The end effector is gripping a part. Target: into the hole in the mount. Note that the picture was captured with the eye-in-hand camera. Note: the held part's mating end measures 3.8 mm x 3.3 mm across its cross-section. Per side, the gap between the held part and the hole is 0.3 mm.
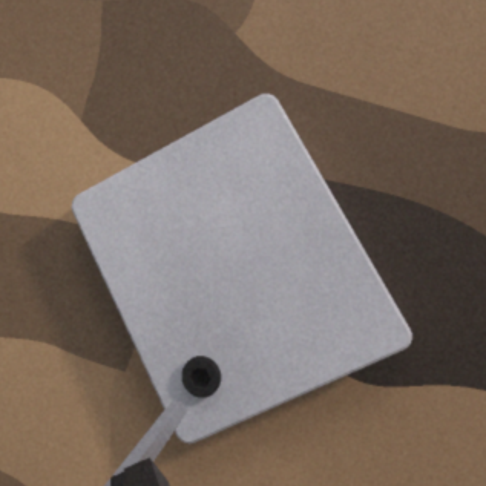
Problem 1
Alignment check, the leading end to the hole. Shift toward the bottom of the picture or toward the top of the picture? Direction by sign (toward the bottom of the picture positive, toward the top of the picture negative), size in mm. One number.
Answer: -0.3
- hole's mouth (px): x=200, y=378
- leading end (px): x=177, y=410
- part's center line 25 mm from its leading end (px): x=142, y=457
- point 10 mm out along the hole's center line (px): x=192, y=388
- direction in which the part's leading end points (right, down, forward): [0.30, 0.12, 0.95]
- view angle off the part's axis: 20°
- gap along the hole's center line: 25.9 mm
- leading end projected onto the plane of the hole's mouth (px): x=200, y=379
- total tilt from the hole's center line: 1°
